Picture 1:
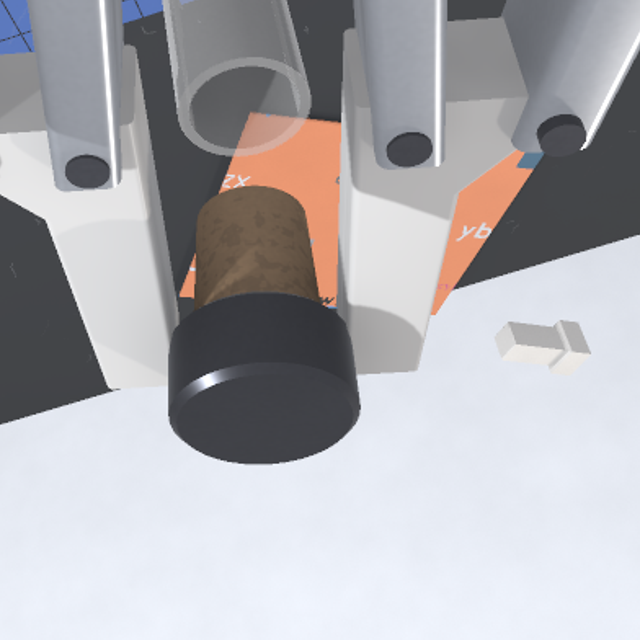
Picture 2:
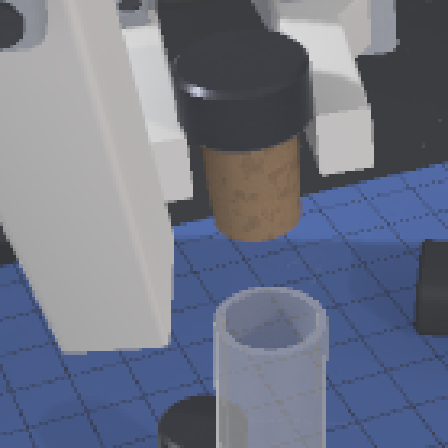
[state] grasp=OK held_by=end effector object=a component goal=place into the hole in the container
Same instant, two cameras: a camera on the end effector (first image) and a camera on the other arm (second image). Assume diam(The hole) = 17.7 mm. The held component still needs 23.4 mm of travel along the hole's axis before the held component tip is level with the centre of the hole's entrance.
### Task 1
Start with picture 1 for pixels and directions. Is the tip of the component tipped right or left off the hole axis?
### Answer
right

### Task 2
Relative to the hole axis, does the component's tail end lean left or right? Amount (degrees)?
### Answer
left, 5°
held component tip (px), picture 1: (251,222)
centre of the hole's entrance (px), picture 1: (244,109)
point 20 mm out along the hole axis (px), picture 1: (263,203)
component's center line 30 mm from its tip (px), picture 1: (263,405)
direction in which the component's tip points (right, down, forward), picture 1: [-0.02, -0.75, 0.66]
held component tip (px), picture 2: (257,215)
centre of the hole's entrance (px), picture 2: (270,319)
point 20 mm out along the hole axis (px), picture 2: (269,230)
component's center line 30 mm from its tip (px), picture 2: (241,71)
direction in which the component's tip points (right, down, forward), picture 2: [0.08, 0.87, 0.49]
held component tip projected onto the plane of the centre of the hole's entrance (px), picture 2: (258,320)
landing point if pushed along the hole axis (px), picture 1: (231,110)

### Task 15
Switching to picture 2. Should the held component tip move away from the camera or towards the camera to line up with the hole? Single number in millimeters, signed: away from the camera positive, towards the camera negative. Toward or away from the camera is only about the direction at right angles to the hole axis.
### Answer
0.3

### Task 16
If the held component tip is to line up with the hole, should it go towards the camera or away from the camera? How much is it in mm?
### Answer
away, 0.3 mm
